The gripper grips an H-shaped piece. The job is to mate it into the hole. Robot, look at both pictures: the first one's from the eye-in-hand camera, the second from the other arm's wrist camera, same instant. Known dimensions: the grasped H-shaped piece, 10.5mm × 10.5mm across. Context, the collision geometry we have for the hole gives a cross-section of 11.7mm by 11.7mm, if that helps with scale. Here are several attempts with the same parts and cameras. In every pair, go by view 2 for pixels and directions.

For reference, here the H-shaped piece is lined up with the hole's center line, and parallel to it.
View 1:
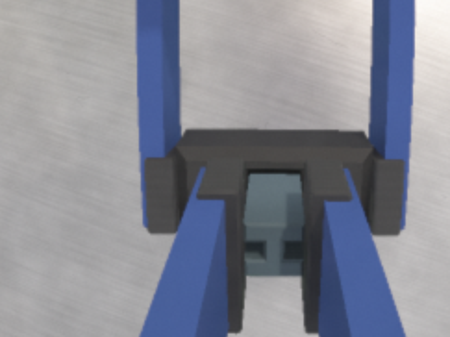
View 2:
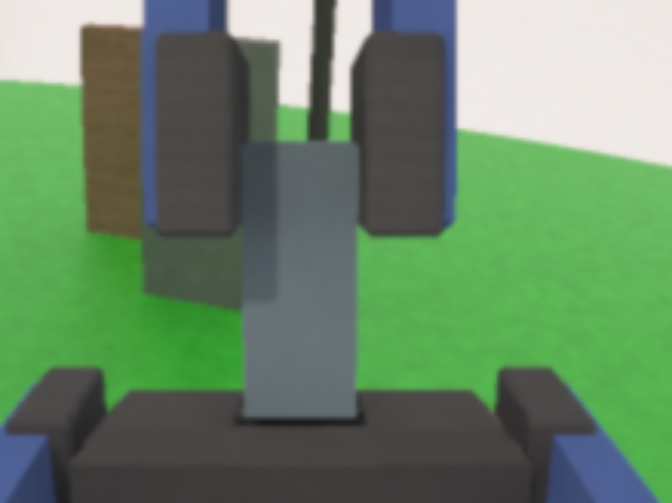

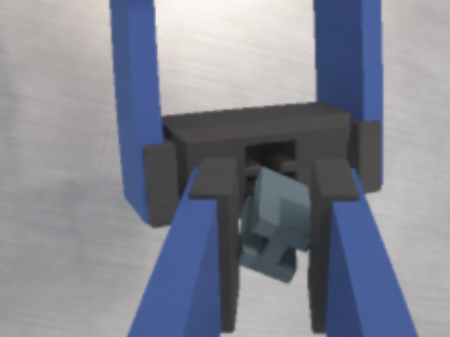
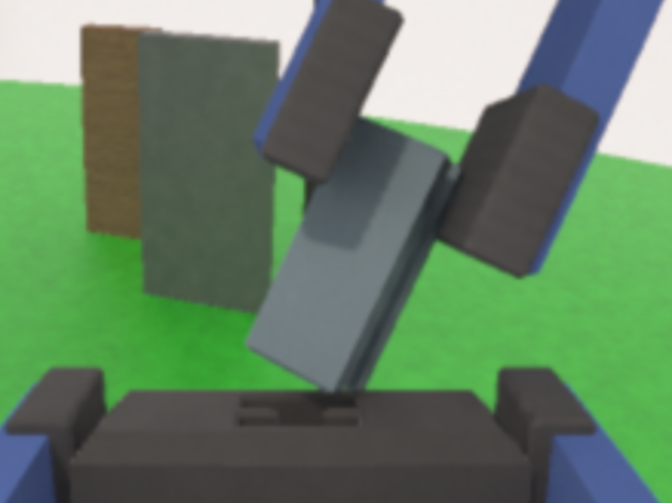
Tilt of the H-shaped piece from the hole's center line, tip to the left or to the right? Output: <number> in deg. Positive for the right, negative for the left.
-24.7

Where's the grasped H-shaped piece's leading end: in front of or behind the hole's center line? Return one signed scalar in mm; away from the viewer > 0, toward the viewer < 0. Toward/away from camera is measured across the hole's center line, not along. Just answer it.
5.2

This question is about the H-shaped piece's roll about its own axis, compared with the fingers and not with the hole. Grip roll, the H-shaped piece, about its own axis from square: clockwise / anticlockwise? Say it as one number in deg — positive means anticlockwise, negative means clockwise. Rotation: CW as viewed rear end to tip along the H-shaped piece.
-23.8

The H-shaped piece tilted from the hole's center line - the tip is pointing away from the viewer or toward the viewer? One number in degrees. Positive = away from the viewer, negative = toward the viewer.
-1.1

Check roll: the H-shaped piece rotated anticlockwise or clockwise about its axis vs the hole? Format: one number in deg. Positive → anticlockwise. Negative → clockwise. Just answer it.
-23.8

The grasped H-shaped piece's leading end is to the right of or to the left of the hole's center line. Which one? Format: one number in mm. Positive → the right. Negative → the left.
0.5

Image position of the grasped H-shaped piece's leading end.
(305, 370)

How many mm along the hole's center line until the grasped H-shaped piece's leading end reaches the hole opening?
2.8 mm

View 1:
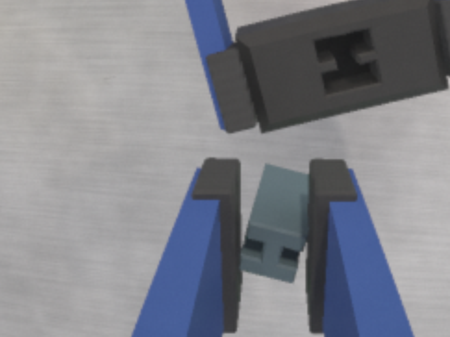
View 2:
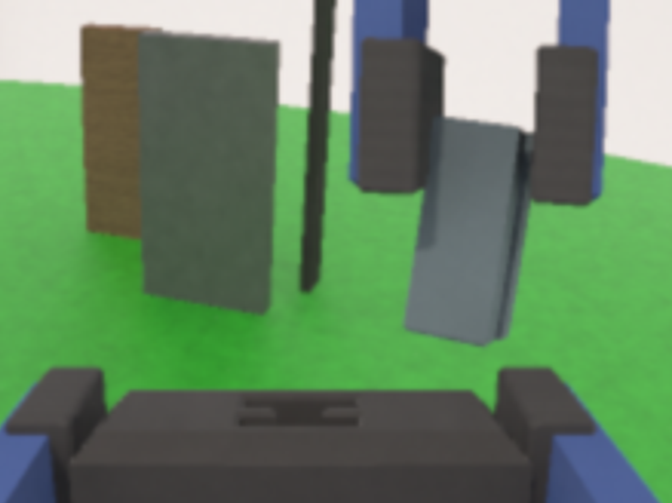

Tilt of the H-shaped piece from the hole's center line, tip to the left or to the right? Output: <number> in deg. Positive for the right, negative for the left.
-7.5

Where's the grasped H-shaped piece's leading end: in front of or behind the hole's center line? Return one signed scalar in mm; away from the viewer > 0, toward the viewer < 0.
24.5

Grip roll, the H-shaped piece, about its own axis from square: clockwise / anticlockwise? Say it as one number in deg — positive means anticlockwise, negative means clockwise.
-12.9

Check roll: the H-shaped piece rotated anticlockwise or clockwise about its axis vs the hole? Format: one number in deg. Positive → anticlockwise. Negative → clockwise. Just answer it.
-27.5

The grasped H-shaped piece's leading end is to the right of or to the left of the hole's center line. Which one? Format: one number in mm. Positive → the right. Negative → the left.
17.0

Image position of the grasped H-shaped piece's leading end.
(456, 335)

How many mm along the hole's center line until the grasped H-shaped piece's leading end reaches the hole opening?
3.5 mm

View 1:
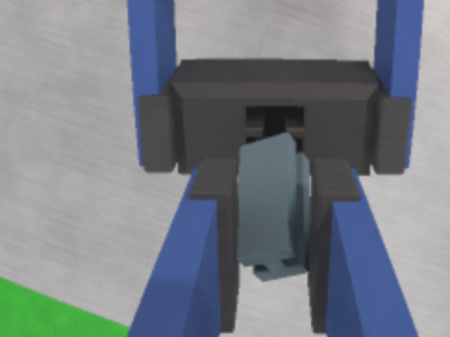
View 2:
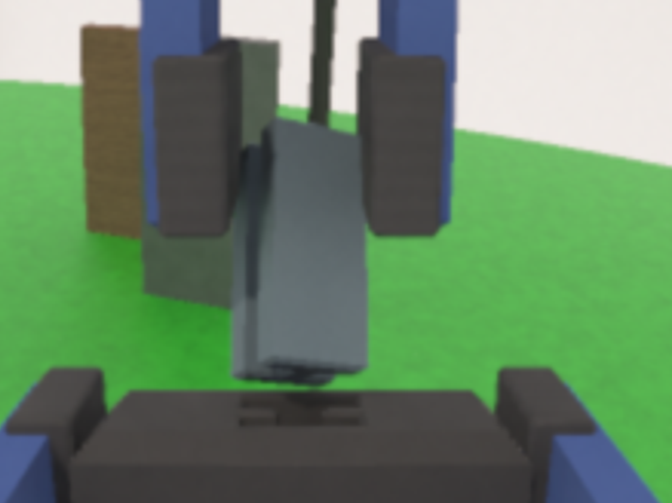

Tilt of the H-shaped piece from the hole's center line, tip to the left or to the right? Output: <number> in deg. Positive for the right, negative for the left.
-0.1

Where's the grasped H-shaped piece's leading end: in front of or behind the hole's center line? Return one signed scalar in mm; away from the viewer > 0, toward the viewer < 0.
2.9

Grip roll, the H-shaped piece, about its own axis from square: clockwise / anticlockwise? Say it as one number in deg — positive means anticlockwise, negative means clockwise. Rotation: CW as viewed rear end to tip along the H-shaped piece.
26.2

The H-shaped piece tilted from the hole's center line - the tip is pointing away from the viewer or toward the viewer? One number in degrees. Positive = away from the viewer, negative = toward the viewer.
-24.2

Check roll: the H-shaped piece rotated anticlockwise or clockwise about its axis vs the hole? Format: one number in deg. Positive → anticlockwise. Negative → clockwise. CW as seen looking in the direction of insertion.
26.2

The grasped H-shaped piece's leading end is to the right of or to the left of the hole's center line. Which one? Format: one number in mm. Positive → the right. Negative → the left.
-0.2

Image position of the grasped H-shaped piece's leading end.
(298, 376)

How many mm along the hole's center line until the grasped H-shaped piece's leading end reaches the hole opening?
2.8 mm
